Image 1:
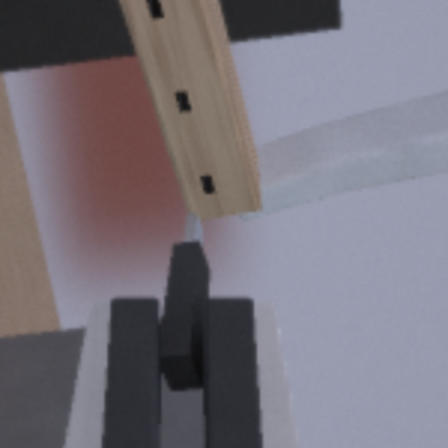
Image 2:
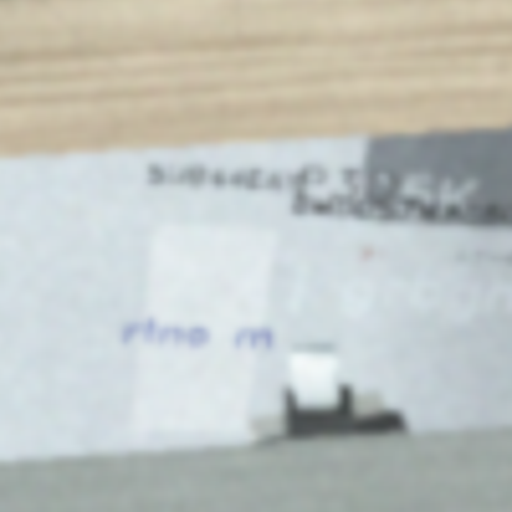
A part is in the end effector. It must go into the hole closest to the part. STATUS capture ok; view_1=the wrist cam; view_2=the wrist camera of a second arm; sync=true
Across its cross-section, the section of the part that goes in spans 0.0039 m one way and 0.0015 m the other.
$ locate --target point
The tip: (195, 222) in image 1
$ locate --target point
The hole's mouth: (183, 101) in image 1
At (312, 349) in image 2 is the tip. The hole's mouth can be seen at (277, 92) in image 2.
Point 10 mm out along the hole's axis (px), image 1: (183, 140)
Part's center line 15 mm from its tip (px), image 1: (187, 300)
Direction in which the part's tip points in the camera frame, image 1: [0.08, -0.67, 0.74]
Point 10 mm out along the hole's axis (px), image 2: (287, 185)
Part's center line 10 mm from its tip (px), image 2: (320, 421)
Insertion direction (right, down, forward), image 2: [-0.04, -0.85, -0.53]
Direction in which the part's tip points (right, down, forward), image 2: [-0.03, -0.80, -0.60]
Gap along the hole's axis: 28 mm
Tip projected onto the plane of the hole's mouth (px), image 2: (288, 102)
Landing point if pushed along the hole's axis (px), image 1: (193, 104)
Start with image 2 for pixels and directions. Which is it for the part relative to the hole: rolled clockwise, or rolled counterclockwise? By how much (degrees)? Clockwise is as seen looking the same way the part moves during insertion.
Hard to tell from this view: somewhere between 22° clockwise and 9° counterclockwise. A closer look or another angle would help.
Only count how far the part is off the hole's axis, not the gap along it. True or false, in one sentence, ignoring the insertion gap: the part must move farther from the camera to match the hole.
True, it must move farther from the camera.
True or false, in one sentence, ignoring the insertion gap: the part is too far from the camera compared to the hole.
False, it is not too far from the camera.
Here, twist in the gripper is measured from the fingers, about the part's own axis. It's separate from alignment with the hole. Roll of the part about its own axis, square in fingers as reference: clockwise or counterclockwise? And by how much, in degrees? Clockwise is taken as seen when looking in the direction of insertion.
Hard to tell from this view: probably between 8° clockwise and 22° counterclockwise. I'd look again from closer, or from another side.
